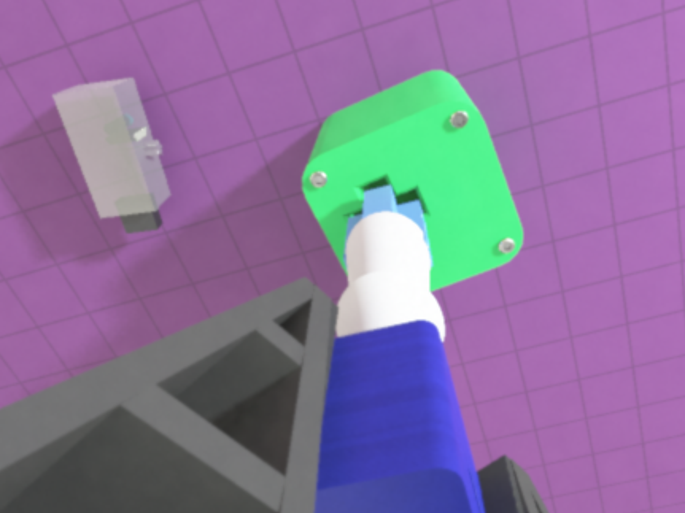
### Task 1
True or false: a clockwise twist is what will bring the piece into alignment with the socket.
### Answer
False
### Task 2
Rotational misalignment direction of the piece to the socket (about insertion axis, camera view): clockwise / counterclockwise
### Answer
clockwise
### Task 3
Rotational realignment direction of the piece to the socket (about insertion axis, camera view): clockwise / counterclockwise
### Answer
counterclockwise
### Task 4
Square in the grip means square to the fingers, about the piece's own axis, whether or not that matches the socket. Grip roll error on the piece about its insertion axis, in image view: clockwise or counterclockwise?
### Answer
clockwise
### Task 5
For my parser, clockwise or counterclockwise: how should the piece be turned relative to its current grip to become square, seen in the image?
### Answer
counterclockwise
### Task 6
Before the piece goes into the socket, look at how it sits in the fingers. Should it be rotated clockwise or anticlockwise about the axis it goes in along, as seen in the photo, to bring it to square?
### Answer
It should be rotated anticlockwise.
